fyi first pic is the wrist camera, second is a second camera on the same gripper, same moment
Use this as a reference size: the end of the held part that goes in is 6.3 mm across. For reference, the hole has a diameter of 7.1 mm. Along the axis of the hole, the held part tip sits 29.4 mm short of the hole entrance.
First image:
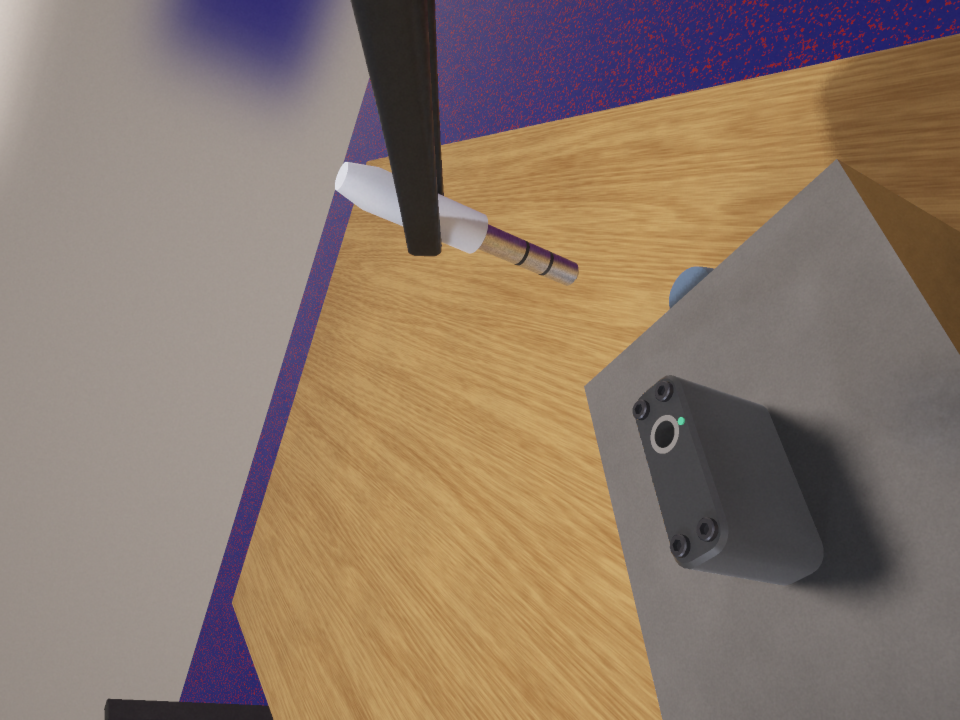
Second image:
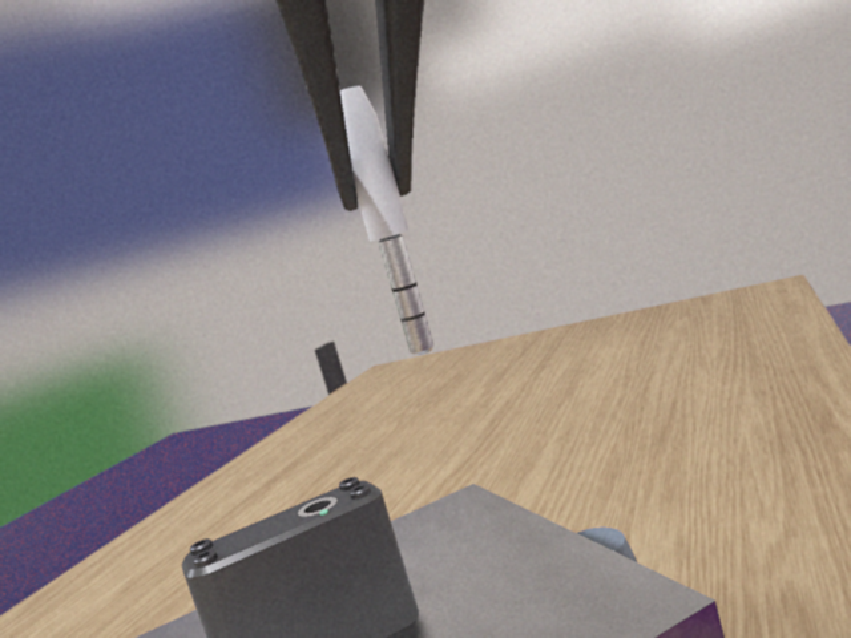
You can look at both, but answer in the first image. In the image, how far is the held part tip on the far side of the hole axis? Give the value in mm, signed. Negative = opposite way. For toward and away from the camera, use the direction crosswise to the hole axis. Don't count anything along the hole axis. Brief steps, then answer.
The first image: leading end at x=573, y=275, hole at x=664, y=434
The second image: leading end at x=423, y=352, hole at x=317, y=506
Let g be the gap along the axis, d the offset away from the first image's camera, and s the offset downward in the first image
s ≈ -30.9 mm
In the first image it looks 32.2 mm out along the axis: 0.74 g + 0.67 d + 0.07 s = 32.2
In the second image it looks 35.9 mm across the axis (right is positive): 0.63 d - 0.78 s = 35.9
Solving: g = 29.5 mm, d = 18.7 mm
Final answer: +18.7

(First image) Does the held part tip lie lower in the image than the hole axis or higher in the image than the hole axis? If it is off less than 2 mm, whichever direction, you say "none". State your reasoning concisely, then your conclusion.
Leading end at x=573, y=275, hole at x=664, y=434
Gap along the axis ≈ 29.4 mm
Pushed straight in, it lands at x=658, y=307
Its miss has a component of 117.6 px toward the top of the picture
Scale that way ≈ 3.8 px/mm
Offset = 117.6 / 3.8 = 30.9 mm
Final answer: Higher

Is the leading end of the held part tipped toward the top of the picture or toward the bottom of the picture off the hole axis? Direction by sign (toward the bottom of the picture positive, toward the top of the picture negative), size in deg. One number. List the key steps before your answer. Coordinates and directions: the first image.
Leading end at x=573, y=275
50 mm back along its center line: x=402, y=202
If it were straight, that would be at x=397, y=207
The difference has a component of 6.2 px toward the top of the picture
At about 4.51 px/mm, that's 6.2 / 4.51 = 1.4 mm
Its back end leans asin(1.4 / 50) = 2° that way, so its leading end points toward the bottom of the picture
Final answer: +2

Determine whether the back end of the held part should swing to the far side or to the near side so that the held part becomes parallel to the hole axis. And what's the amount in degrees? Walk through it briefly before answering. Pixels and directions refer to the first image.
If it were straight, the held part would be seen about 58° from end-on
It's seen about 56° from end-on
Its back end leans 58 - 56 = 2° to the near side, so its leading end points to the far side
Final answer: 2° to the far side
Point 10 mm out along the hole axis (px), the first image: x=634, y=425
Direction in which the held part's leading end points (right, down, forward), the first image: [0.82, 0.27, 0.50]
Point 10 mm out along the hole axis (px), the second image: x=305, y=469
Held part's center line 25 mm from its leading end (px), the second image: x=395, y=255
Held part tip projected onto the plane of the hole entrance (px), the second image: x=455, y=462

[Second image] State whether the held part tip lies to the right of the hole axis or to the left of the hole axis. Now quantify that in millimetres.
36.2 mm right

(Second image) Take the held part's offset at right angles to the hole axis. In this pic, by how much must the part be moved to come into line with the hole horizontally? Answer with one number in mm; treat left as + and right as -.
+36.2 mm
